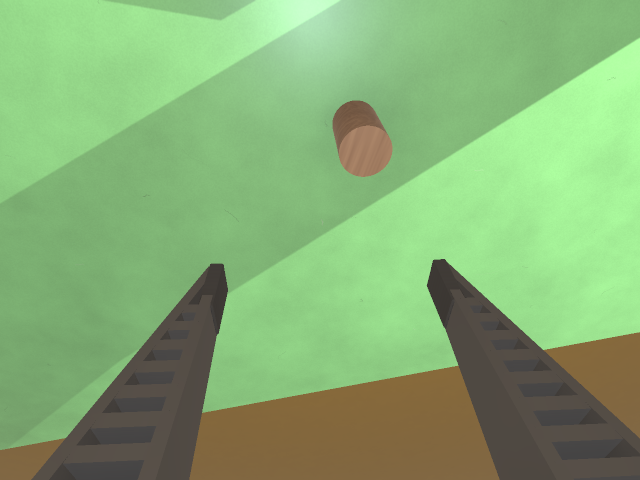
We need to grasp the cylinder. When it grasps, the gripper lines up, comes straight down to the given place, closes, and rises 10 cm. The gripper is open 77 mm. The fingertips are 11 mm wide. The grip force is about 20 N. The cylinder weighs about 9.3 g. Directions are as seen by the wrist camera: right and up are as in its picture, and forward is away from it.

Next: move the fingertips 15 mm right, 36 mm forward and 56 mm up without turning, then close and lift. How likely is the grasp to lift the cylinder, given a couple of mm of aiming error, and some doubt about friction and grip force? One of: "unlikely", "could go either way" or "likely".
likely

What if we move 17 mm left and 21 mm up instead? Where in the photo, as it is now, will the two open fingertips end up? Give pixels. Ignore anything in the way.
(181, 221) and (386, 218)

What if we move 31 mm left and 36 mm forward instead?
(179, 269) and (342, 266)
